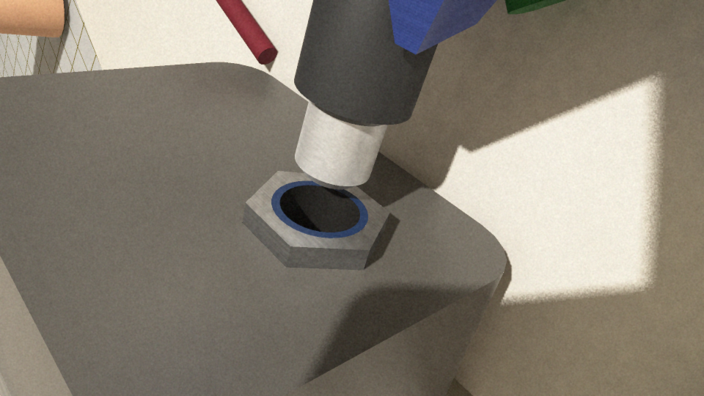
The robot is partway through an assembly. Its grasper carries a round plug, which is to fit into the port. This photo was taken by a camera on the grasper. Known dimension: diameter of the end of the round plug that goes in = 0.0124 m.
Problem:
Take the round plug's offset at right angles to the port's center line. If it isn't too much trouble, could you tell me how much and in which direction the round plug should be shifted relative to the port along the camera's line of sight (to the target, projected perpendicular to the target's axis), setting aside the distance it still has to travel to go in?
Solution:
5.2 mm toward the camera
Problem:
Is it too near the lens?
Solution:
No
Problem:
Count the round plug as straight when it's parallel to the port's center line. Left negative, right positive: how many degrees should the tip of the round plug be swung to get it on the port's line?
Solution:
3°
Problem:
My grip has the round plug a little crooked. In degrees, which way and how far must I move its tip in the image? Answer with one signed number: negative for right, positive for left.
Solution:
-3°
